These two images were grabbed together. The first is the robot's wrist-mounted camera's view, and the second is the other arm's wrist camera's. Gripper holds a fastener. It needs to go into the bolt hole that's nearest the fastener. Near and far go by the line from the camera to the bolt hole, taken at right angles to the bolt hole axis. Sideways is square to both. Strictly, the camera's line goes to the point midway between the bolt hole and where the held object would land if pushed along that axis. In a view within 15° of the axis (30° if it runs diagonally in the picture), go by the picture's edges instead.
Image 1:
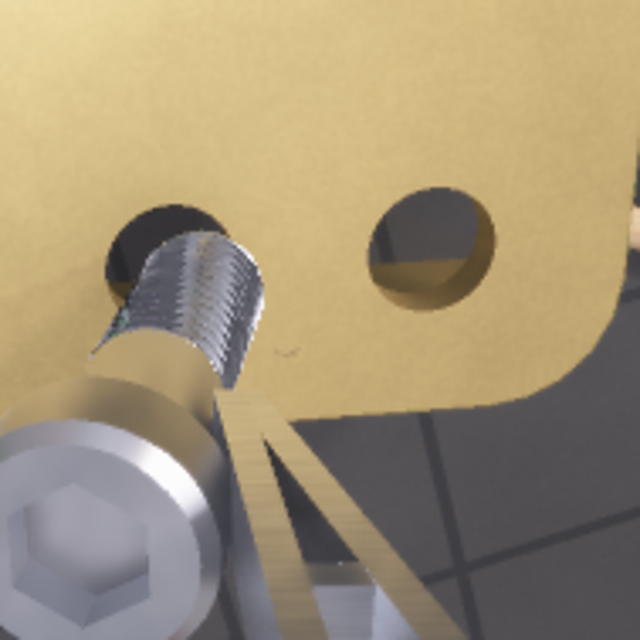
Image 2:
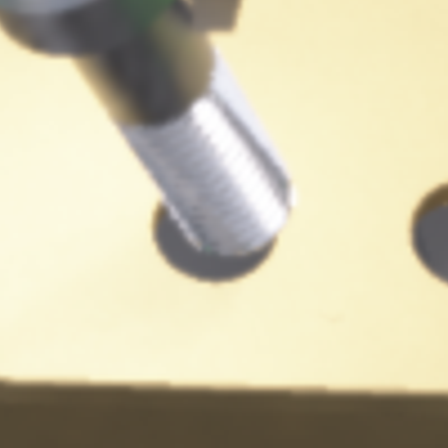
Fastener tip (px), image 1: (203, 288)
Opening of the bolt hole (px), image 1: (171, 268)
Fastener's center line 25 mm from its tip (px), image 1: (152, 396)
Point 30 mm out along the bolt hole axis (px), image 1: (234, 399)
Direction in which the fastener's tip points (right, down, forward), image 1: [0.25, -0.39, 0.89]
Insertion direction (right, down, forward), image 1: [-0.10, -0.40, 0.91]
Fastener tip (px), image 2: (239, 205)
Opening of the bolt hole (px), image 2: (215, 226)
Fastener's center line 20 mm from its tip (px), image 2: (174, 101)
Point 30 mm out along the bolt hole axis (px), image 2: (226, 67)
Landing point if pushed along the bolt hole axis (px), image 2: (237, 229)
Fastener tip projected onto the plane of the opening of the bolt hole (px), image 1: (193, 269)
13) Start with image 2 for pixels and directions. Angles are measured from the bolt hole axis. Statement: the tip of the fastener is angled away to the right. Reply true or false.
true
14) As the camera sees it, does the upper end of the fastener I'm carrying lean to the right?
No
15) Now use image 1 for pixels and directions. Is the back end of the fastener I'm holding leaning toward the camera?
Yes.
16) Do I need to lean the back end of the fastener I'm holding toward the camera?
No.
